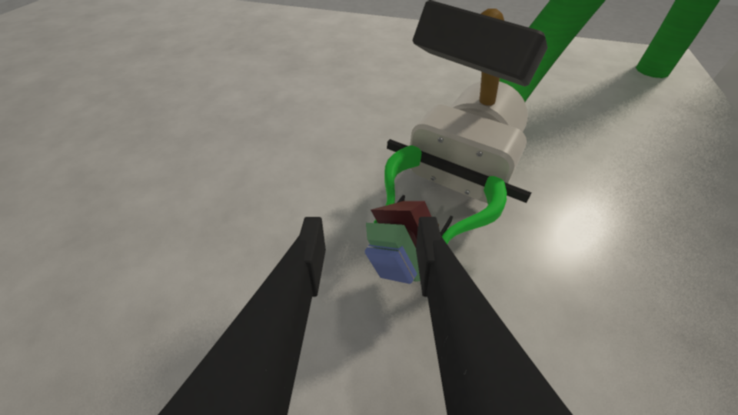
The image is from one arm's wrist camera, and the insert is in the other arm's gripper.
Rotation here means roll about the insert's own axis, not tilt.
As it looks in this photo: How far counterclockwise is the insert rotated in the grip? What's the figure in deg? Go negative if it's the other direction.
30
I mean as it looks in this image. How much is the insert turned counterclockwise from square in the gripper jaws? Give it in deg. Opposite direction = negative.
30
